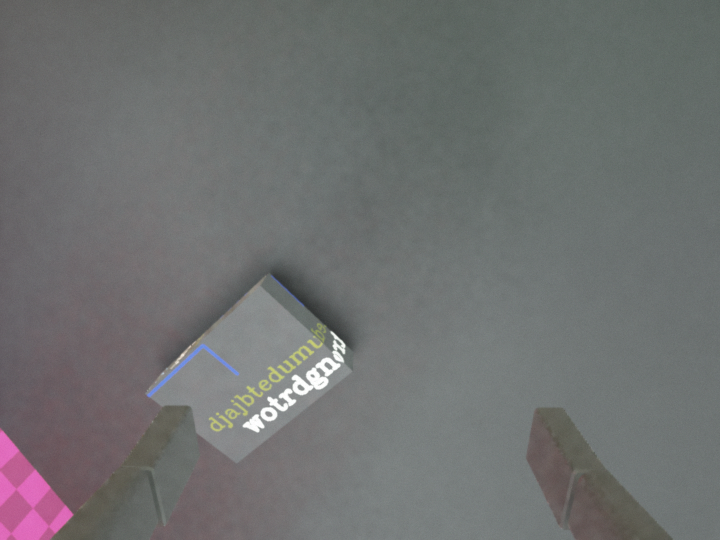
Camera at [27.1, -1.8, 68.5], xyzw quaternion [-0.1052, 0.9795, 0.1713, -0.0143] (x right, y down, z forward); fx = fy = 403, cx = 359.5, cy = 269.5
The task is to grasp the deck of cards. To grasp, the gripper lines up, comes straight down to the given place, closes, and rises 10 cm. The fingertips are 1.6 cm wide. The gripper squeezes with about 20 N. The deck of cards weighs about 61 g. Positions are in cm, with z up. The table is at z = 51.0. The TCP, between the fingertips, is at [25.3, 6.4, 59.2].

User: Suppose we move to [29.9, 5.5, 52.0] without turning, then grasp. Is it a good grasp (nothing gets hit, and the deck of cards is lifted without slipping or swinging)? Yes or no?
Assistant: No

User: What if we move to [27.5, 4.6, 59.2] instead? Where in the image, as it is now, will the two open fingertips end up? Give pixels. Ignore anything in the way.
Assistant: [119, 364] and [475, 366]

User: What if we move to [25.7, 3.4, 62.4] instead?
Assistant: [117, 427] and [630, 430]
